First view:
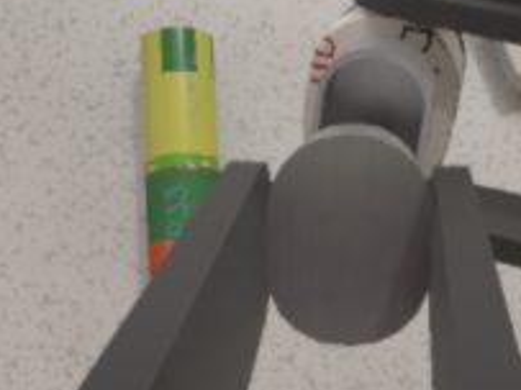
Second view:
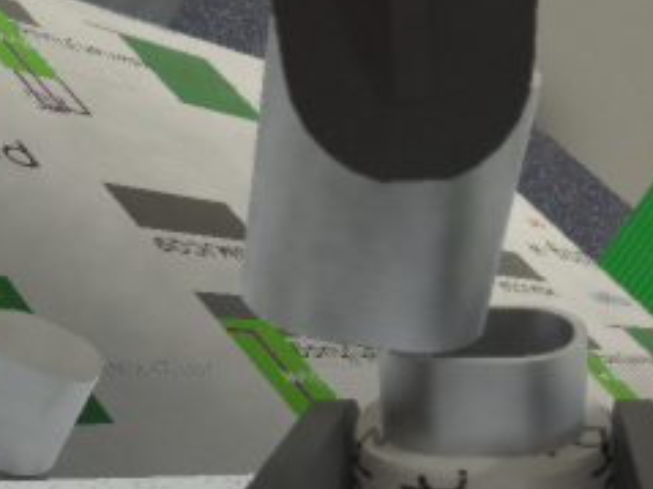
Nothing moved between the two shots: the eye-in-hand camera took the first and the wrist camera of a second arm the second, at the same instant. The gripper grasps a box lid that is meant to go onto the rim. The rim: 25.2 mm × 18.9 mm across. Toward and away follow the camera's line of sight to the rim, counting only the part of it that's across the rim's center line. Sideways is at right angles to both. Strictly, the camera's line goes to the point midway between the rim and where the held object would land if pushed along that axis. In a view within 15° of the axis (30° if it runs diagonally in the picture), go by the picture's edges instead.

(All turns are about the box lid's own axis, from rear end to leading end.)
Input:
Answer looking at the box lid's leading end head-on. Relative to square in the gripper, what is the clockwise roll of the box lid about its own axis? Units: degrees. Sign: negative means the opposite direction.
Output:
0
